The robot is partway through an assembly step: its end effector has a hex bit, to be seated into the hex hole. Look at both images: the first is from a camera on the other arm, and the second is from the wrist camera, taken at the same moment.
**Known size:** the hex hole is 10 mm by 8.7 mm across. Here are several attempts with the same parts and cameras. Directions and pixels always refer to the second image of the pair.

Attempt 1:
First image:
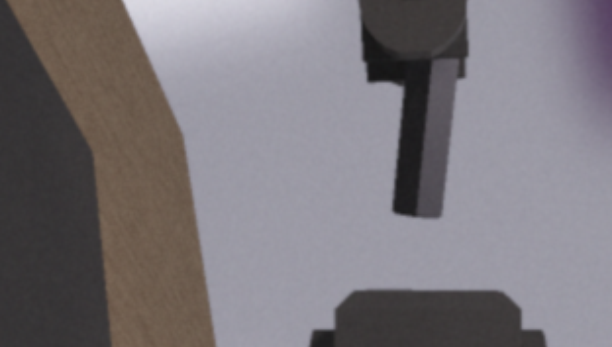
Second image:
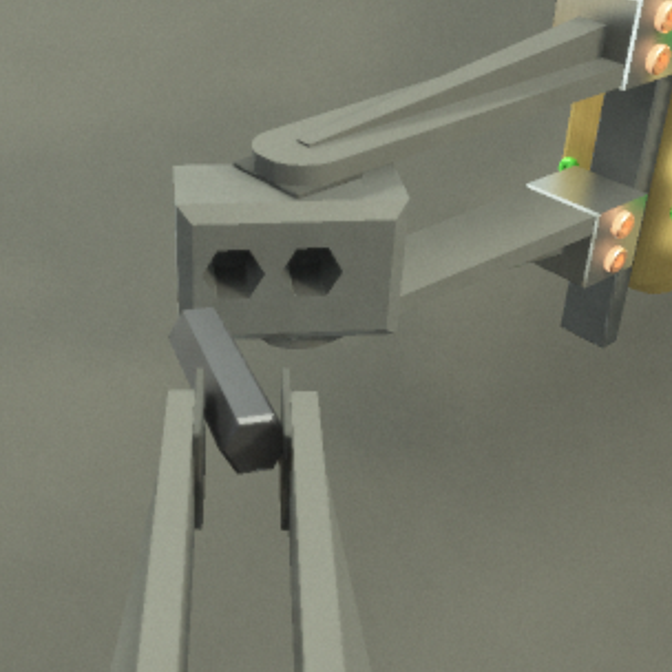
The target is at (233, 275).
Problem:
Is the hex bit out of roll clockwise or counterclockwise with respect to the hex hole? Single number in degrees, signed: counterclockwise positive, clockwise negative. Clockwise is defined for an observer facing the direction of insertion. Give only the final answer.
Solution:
0.1
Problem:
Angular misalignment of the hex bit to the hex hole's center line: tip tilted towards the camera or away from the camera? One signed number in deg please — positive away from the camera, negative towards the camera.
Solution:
5.1
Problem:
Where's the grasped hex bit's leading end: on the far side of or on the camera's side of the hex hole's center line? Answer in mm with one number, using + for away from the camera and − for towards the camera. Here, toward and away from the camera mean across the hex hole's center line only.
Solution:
2.4

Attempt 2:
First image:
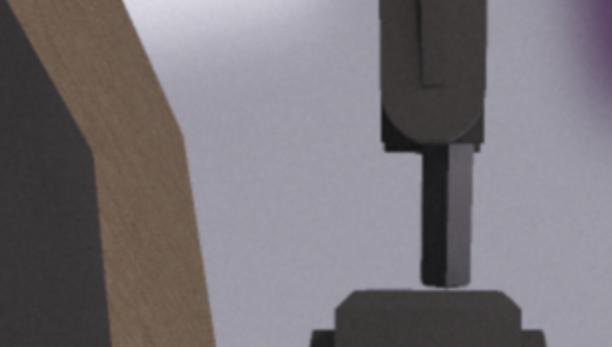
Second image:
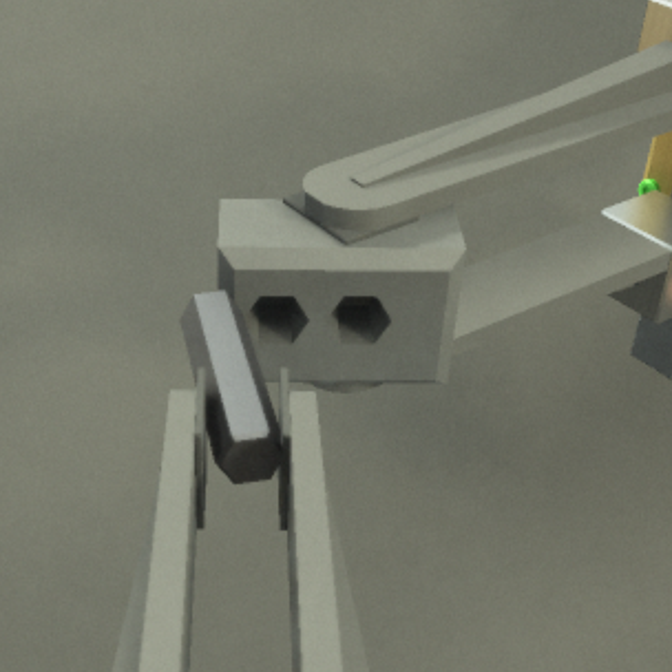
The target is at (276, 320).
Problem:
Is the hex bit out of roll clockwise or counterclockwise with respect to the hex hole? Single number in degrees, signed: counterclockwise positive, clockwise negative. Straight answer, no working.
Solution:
2.5
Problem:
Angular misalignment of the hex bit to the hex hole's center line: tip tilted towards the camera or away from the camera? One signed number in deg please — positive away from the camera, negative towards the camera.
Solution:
0.7
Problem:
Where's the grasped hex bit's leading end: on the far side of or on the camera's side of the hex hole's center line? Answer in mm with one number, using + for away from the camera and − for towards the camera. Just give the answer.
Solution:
-1.7
